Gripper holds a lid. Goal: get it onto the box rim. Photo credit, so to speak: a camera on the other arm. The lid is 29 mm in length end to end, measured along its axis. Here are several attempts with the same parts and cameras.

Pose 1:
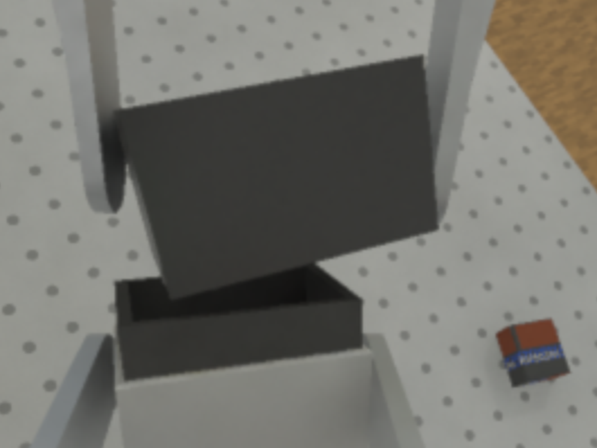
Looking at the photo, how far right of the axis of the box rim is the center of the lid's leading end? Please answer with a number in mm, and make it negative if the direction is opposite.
10.7
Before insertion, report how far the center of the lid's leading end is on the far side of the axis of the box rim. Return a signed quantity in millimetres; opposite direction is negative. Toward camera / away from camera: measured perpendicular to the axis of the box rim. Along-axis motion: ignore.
2.3
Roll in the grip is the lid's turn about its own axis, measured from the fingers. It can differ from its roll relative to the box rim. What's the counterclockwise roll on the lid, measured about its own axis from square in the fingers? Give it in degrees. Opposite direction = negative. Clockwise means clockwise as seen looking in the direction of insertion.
15.5
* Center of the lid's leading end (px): (284, 244)
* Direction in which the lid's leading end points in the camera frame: [0.16, 0.91, 0.39]

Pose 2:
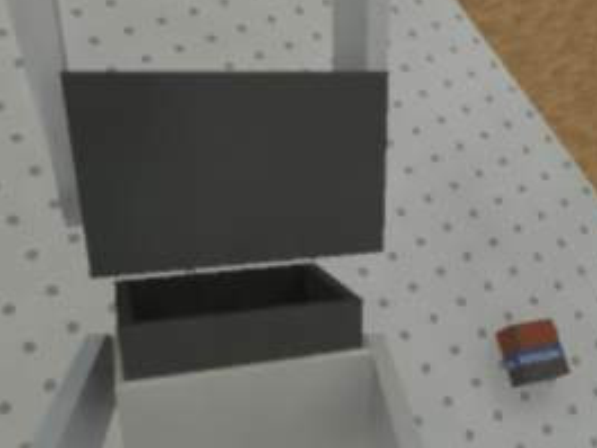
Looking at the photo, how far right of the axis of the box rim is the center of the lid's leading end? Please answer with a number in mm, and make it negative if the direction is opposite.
0.0
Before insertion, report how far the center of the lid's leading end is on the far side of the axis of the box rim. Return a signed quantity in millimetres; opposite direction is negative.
0.0
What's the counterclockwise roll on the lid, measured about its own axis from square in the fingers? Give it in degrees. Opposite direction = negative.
0.0
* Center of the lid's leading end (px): (228, 243)
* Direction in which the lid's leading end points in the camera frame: [0.01, 0.93, 0.36]

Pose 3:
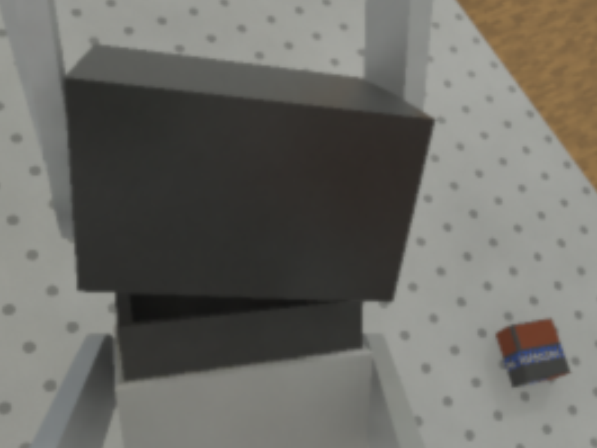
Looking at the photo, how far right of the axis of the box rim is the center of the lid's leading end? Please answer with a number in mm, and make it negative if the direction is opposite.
1.2
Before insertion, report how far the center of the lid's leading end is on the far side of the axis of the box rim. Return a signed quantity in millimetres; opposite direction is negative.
-7.5
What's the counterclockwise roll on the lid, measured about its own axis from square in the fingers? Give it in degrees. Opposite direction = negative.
-6.5
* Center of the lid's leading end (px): (235, 252)
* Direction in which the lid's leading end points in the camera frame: [-0.14, 0.86, 0.50]
